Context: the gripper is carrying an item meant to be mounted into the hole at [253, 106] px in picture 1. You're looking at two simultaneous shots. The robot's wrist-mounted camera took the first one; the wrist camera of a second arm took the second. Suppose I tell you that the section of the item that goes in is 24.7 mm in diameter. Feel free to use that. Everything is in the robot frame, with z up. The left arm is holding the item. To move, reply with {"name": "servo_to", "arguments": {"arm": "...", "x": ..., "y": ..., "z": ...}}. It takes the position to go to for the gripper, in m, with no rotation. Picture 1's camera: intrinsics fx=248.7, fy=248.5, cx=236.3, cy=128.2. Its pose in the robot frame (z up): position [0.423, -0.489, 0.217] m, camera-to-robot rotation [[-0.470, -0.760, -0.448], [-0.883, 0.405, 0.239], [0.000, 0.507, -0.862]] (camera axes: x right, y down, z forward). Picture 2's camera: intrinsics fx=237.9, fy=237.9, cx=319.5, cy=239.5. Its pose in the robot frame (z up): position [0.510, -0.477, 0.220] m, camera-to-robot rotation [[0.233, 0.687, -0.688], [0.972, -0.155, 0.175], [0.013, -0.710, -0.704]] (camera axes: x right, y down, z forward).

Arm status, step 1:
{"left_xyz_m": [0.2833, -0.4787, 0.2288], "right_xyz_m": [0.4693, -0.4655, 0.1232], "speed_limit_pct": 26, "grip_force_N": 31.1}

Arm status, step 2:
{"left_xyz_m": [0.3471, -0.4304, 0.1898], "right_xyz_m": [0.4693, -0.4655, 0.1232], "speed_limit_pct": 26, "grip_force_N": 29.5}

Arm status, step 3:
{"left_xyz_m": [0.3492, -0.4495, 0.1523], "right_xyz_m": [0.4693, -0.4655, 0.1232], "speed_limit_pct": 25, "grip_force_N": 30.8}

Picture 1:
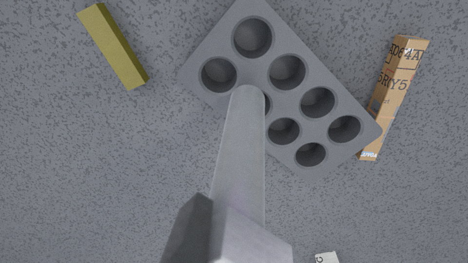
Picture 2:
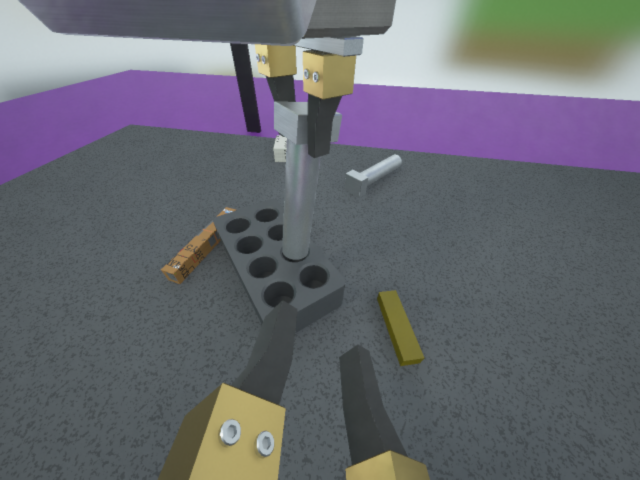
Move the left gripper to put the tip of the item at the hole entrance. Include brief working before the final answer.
Now at [0.3492, -0.4495, 0.1523]
Move by [-0.0143, 0.0012, -0.0164]
x: 0.3492 - 0.0143 = 0.3349
y: -0.4495 + 0.0012 = -0.4483
z: 0.1523 - 0.0164 = 0.1359
So: {"name": "servo_to", "arguments": {"arm": "left", "x": 0.3349, "y": -0.4483, "z": 0.1359}}
